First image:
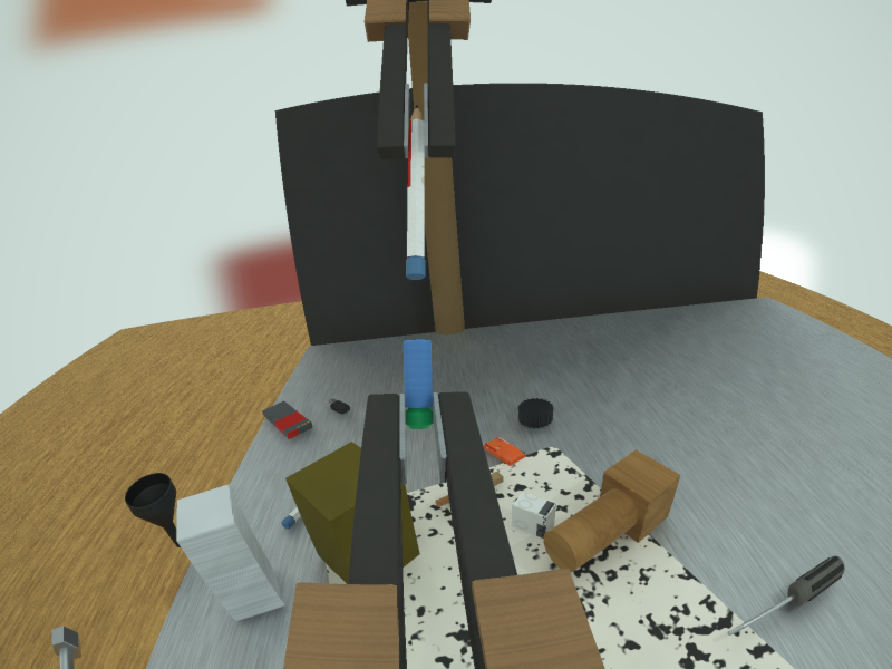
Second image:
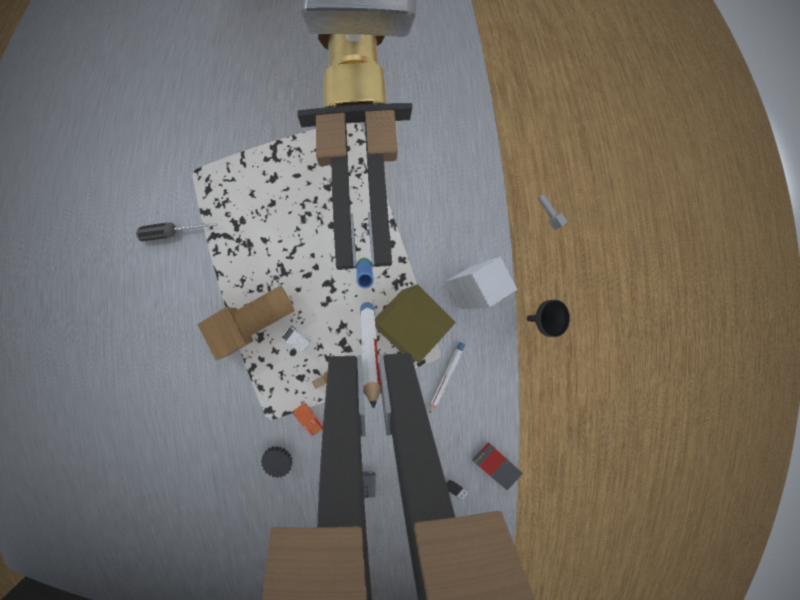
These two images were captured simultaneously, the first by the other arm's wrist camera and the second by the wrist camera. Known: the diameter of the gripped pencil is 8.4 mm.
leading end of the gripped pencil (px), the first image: [415, 278]
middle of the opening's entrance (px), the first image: [417, 340]
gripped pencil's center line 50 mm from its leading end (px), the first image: [415, 173]
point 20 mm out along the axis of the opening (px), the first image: [416, 291]
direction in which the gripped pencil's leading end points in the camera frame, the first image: [0.02, 1.00, -0.09]
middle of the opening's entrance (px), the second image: [365, 280]
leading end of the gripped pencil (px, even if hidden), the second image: [367, 307]
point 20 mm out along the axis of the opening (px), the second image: [365, 292]
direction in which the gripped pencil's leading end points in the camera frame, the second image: [-0.12, -0.40, 0.91]
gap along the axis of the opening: 27 mm
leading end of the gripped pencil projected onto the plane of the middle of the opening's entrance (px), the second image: [366, 290]
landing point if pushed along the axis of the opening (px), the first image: [416, 341]
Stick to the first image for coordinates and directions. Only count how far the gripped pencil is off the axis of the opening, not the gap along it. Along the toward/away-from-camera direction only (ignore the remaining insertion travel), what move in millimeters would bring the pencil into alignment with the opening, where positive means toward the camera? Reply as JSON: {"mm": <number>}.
{"mm": 7}
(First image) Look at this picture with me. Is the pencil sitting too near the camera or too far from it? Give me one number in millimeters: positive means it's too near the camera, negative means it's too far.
-7 mm
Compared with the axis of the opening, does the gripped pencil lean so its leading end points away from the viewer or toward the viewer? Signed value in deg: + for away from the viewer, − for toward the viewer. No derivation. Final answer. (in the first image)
0
